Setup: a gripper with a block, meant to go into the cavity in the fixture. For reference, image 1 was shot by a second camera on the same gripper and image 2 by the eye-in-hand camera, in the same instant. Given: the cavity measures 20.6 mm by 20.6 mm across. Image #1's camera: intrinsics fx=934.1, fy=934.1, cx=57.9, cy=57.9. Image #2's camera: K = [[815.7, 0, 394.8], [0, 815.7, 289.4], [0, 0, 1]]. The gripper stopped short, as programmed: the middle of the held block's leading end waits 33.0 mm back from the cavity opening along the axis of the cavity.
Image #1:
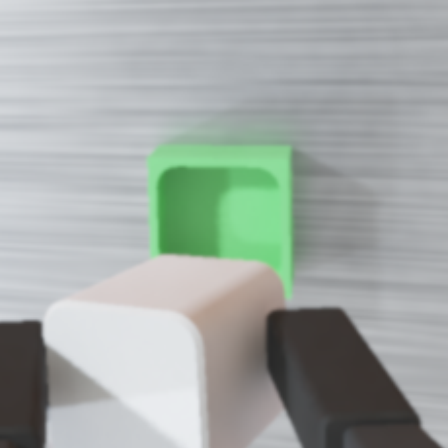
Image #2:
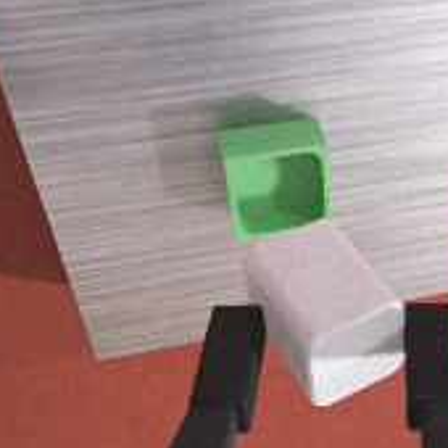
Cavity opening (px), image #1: [218, 226]
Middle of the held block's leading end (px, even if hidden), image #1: [216, 331]
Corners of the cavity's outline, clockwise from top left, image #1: [155, 165], [279, 167], [282, 290], [159, 283]
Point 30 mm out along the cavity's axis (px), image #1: [192, 283]
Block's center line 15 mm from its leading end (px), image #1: [167, 365]
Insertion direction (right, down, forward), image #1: [0.28, -0.09, 0.96]
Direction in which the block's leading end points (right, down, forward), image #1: [0.54, -0.02, 0.84]
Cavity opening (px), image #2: [280, 194]
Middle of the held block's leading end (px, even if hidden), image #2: [291, 267]
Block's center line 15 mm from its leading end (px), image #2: [327, 315]
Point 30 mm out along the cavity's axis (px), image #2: [307, 275]
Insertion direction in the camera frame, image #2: [-0.28, -0.64, 0.71]
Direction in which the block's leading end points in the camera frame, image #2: [-0.53, -0.61, 0.58]
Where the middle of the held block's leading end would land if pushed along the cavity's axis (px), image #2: [263, 177]
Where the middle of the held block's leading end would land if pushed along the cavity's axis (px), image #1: [239, 259]
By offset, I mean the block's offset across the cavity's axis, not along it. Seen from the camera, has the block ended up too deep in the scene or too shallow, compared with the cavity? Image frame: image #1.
Too deep
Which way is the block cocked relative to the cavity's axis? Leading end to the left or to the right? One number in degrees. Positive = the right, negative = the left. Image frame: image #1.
16.3
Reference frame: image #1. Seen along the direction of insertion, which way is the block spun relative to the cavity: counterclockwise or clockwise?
It's spun counterclockwise.
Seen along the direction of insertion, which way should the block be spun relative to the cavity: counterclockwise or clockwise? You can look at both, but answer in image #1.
It should be spun clockwise.
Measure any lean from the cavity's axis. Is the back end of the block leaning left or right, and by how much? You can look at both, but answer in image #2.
Right, 15.3°
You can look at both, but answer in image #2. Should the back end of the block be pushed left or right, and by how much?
Left, 15.3°
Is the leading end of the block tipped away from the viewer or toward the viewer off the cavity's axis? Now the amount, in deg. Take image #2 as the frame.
6.4° toward
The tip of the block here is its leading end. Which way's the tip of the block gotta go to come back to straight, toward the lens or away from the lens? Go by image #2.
Away
